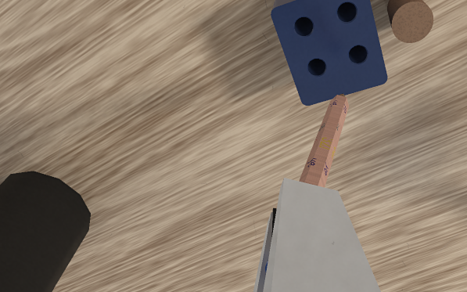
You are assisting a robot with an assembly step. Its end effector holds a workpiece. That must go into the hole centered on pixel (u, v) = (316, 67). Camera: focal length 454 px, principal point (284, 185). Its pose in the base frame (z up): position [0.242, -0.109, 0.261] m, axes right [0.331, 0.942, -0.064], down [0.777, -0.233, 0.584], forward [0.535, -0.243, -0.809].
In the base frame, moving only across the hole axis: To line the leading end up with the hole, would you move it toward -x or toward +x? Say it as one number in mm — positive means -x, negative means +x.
6.4
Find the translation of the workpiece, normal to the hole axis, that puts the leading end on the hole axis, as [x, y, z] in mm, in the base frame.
[-6.4, -11.0, 0.0]
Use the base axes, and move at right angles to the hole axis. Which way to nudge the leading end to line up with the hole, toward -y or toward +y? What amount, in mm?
-y, 11.0 mm
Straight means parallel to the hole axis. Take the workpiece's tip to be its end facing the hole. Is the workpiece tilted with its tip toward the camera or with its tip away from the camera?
It's tilted 2.9° with its tip away from the camera.
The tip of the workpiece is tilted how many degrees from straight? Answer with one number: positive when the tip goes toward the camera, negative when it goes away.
-2.9°
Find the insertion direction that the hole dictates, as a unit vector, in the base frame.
[0.00, 0.00, -1.00]
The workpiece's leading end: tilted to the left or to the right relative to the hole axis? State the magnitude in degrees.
right, 9.6 deg
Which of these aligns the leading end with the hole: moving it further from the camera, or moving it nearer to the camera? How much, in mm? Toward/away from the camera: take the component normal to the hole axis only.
nearer, 3.6 mm
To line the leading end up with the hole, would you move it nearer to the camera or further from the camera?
nearer
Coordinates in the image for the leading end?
(342, 94)
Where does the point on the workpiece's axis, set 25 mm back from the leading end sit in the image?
(335, 116)
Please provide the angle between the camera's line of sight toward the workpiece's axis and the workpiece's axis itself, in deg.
23.0 deg
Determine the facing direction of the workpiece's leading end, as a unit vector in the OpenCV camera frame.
[0.23, -0.54, 0.81]
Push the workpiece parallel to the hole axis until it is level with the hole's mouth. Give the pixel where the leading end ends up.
(340, 72)
